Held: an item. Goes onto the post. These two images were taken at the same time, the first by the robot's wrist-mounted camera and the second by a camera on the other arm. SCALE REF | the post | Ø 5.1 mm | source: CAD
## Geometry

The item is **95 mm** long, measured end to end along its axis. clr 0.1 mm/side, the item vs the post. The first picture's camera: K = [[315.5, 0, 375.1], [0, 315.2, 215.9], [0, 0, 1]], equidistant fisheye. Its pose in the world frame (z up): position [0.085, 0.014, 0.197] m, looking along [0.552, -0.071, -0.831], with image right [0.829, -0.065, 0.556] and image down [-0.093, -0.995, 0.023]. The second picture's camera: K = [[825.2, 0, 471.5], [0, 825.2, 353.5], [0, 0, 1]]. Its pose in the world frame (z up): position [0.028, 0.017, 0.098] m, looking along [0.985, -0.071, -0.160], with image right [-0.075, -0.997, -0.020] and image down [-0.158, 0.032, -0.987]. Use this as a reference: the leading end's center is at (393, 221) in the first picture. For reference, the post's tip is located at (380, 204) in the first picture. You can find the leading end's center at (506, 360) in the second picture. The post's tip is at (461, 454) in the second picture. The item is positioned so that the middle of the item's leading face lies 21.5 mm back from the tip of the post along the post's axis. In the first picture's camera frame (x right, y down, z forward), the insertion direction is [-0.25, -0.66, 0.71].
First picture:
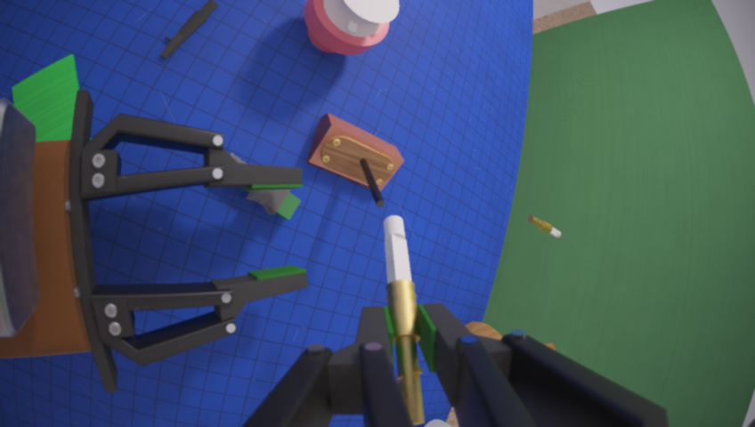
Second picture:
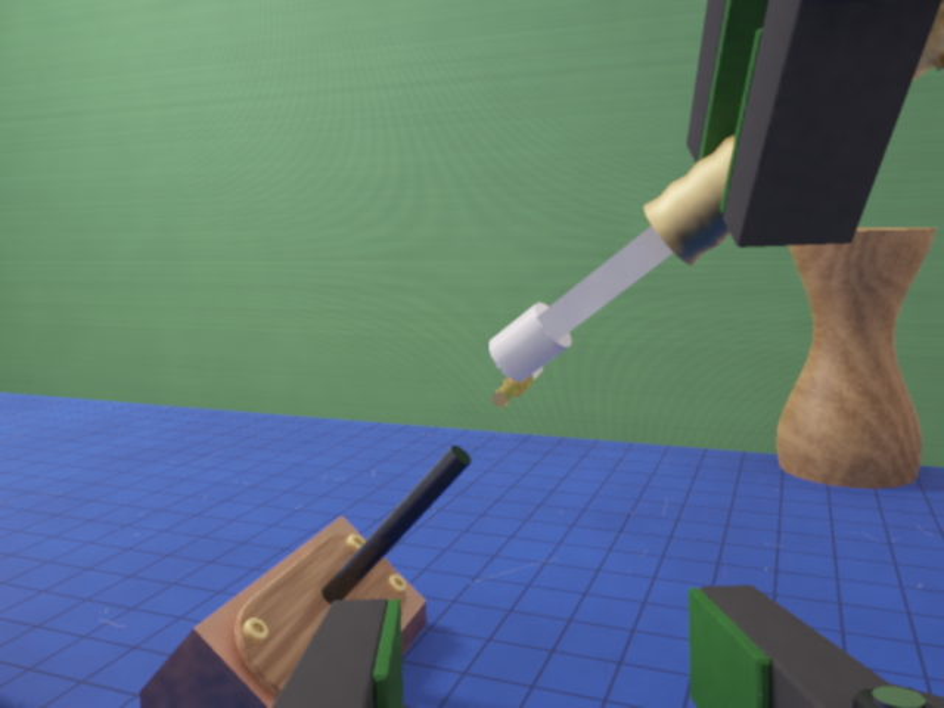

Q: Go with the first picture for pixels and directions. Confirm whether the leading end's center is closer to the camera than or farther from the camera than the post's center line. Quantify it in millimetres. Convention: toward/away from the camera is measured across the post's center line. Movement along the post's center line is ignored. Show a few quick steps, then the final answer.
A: The first picture: leading end at (393, 221), post at (380, 204)
The second picture: leading end at (506, 360), post at (461, 454)
Let g be the gap along the axis, d the offset away from the first picture's camera, and s the offset to the right in the first picture
s ≈ 2.6 mm
In the first picture it looks 10.5 mm out along the axis: 0.68 g + 0.73 d - 0.01 s = 10.5
In the second picture it looks 18.5 mm out along the axis: 0.91 g + 0.32 d + 0.26 s = 18.5
Solving: g = 21.6 mm, d = -5.7 mm
So: closer, 5.7 mm
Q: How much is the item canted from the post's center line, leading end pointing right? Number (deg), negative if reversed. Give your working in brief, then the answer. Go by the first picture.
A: Leading end at (393, 221)
50 mm back along its center line: (402, 313)
If it were straight, that would be at (428, 305)
The difference has a component of 26.6 px left
At about 2.49 px/mm, that's 26.6 / 2.49 = 10.7 mm
Its rear end leans asin(10.7 / 50) = 12° that way, so its leading end points right
So: 12
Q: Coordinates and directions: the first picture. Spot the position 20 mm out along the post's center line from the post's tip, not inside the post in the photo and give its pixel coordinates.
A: (390, 228)
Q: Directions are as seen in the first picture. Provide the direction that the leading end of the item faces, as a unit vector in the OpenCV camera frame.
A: [-0.04, -0.73, 0.69]
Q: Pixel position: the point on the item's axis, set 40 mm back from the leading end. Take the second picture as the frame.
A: (679, 226)
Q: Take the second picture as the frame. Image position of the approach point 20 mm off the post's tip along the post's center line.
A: (526, 383)
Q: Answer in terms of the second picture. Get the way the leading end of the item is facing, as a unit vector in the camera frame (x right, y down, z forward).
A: [-0.69, 0.56, 0.45]
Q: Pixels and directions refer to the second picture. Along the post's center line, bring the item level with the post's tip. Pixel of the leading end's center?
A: (436, 439)
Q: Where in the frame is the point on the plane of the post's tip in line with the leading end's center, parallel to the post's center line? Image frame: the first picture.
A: (382, 195)
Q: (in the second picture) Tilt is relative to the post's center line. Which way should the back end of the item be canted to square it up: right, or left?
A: It should be canted left.
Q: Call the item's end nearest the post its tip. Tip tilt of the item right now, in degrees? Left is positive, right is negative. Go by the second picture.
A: +9°
